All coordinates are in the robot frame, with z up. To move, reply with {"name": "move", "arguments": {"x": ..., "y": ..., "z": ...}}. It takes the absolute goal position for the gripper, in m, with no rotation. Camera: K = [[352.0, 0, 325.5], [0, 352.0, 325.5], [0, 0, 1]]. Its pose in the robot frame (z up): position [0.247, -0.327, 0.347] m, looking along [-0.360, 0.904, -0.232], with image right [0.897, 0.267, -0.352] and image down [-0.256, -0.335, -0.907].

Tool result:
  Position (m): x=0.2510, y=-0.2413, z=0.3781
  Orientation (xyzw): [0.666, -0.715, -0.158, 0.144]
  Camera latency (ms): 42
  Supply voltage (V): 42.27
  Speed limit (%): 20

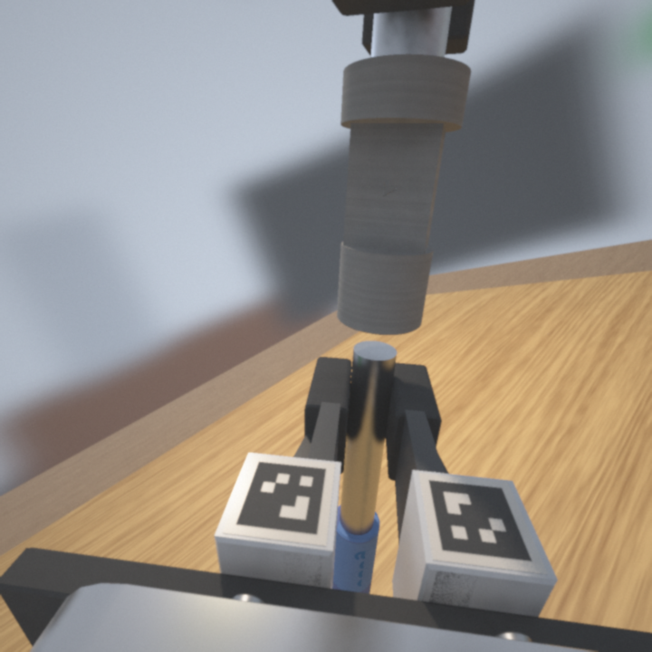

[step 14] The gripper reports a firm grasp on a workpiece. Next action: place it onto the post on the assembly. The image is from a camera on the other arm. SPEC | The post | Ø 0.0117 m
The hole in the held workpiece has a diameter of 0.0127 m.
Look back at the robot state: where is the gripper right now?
x=0.2510, y=-0.2413, z=0.3781
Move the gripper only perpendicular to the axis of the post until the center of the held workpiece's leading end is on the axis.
{"name": "move", "arguments": {"x": 0.2510, "y": -0.2413, "z": 0.3781}}
